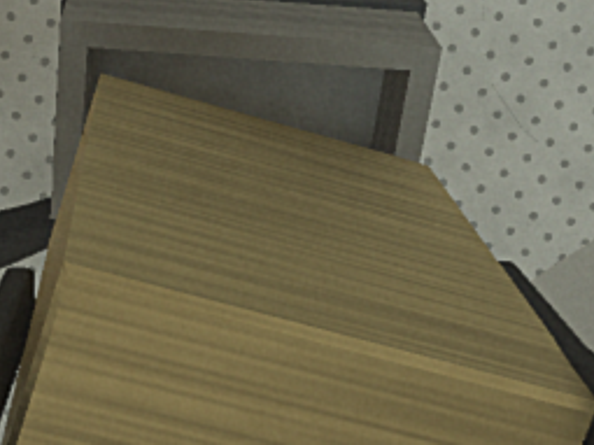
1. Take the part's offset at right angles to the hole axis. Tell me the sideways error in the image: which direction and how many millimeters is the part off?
Left, 1.5 mm
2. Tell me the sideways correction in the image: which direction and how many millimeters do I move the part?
Right, 1.5 mm
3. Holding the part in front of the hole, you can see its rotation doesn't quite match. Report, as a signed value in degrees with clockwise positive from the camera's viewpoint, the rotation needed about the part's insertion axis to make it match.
-12.3 degrees
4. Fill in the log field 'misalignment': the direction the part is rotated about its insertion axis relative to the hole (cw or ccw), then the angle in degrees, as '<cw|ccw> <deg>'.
cw 12.3
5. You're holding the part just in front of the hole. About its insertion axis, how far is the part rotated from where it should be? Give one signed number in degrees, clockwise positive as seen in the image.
+12.3°
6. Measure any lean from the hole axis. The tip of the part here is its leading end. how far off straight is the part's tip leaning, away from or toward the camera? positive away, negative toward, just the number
+8.6°
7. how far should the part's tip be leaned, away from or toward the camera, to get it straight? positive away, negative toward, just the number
-8.6°
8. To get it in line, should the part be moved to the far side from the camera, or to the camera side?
To the camera side, 2.3 mm.
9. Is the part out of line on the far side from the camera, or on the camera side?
On the far side from the camera, 2.3 mm.
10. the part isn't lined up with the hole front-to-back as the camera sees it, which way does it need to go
forward, toward the camera
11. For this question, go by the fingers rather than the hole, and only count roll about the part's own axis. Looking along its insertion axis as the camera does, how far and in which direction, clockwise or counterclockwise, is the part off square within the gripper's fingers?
It's 17.7° clockwise off square in the fingers.
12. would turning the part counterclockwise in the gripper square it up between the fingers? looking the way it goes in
yes
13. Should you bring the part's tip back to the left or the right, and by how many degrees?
The right, 2.3°
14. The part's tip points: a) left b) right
a
